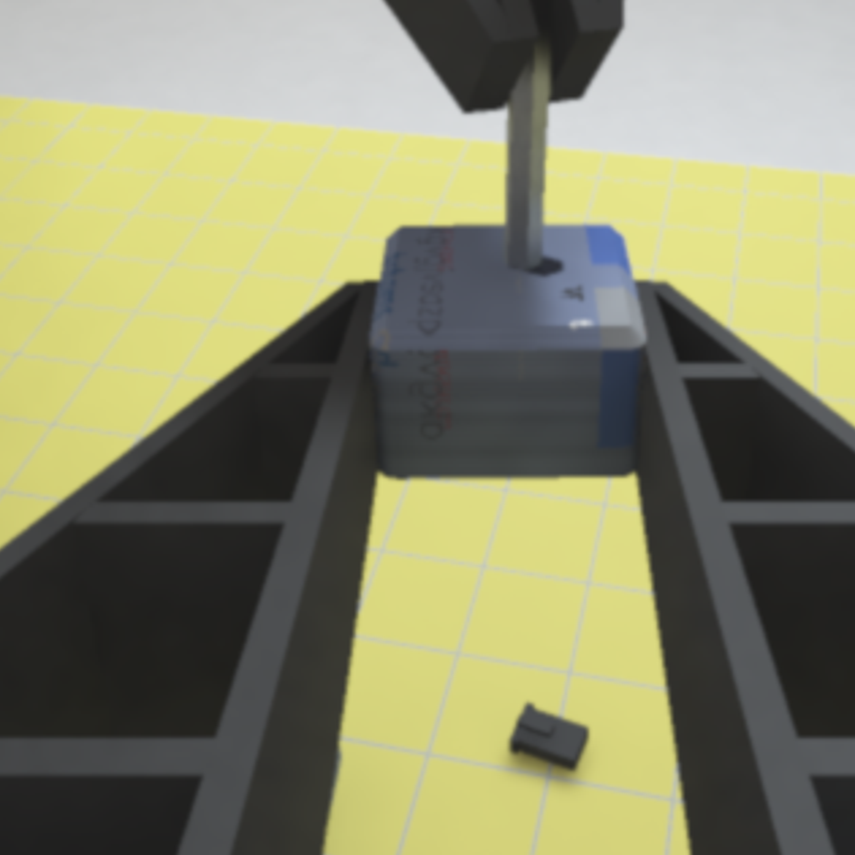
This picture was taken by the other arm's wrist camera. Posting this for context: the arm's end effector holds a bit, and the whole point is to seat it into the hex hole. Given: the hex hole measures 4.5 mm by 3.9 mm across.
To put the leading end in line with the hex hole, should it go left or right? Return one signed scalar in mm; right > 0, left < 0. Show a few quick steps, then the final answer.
Leading end at (522, 262), hex hole at (543, 266)
Gap along the axis ≈ 0.2 mm
Pushed straight in, it lands at (522, 264)
Its miss has a component of 20.8 px left
Scale that way ≈ 10.17 px/mm
Offset = 20.8 / 10.17 = 2.0 mm
Answer: 2.0
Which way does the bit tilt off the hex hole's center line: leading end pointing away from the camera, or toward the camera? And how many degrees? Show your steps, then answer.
Leading end at (522, 262)
10 mm back along its center line: (525, 167)
If it were straight, that would be at (523, 168)
The difference has a component of 1.2 px away from the camera
At about 4.22 px/mm, that's 1.2 / 4.22 = 0.3 mm
Its rear end leans asin(0.3 / 10) = 2° that way, so its leading end points toward the camera
Answer: 2° toward
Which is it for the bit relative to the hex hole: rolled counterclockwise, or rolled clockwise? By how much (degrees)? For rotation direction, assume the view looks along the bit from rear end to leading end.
Hard to tell from this view: somewhere between 5° counterclockwise and 36° counterclockwise. I'd look again from closer, or from another side.
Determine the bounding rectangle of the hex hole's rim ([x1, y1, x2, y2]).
[523, 256, 563, 276]
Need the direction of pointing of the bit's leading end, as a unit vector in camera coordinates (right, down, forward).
[-0.02, 0.88, 0.48]
